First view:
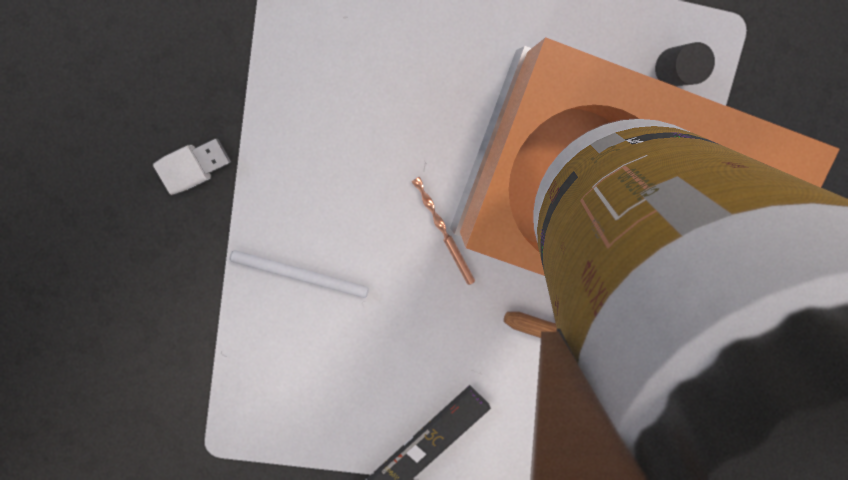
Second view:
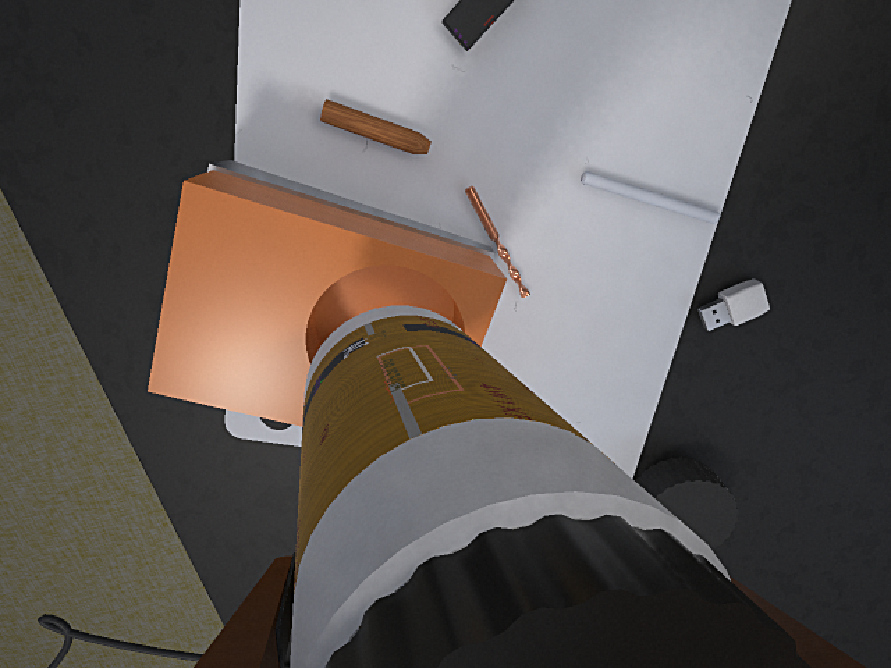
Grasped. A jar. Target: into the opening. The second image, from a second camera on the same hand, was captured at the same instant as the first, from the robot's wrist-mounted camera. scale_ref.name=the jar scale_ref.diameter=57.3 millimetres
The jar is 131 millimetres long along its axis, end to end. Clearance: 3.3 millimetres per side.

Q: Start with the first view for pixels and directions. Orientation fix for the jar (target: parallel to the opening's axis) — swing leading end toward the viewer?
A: yes
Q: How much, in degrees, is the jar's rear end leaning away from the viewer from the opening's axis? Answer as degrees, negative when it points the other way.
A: -3
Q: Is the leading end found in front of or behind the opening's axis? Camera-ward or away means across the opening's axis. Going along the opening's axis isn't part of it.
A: in front
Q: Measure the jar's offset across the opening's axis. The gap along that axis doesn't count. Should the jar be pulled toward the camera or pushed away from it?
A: pushed
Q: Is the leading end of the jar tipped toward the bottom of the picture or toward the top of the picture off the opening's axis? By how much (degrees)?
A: up, 10 degrees
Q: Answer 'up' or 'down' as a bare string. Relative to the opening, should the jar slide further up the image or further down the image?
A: up
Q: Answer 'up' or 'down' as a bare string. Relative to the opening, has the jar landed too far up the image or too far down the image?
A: down
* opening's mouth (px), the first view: (590, 188)
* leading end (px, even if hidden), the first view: (627, 212)
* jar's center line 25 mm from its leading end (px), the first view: (648, 238)
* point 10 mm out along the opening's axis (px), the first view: (597, 190)
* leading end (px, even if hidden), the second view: (396, 392)
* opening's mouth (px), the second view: (386, 342)
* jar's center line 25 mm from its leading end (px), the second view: (409, 422)
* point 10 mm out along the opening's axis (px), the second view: (387, 352)
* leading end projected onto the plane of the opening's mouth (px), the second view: (392, 335)
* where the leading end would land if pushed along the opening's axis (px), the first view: (583, 195)
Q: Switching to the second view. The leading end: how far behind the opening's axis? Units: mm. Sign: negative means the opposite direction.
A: -2.9
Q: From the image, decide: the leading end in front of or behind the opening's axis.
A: in front
